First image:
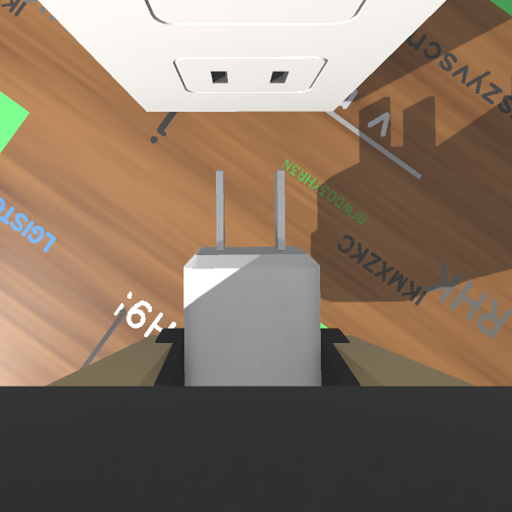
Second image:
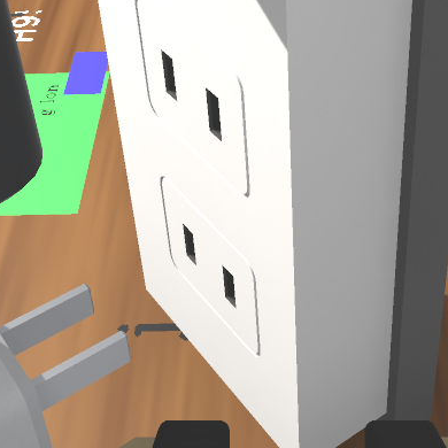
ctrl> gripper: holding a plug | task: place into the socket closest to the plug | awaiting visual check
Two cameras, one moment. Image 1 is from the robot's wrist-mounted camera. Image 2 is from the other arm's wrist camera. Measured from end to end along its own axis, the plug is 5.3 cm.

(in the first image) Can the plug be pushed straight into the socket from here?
Yes. It's lined up and straight, so push it straight in.
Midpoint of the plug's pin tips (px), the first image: (249, 170)
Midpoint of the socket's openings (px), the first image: (249, 77)
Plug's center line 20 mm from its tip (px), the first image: (250, 263)
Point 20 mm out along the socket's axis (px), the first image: (249, 170)
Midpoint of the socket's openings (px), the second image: (209, 265)
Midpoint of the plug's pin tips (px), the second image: (109, 320)
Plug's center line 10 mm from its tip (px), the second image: (54, 350)
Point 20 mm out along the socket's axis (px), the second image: (108, 319)
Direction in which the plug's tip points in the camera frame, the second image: [0.81, -0.38, 0.45]
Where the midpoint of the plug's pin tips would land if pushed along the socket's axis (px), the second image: (209, 266)
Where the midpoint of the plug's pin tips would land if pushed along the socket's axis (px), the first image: (249, 78)
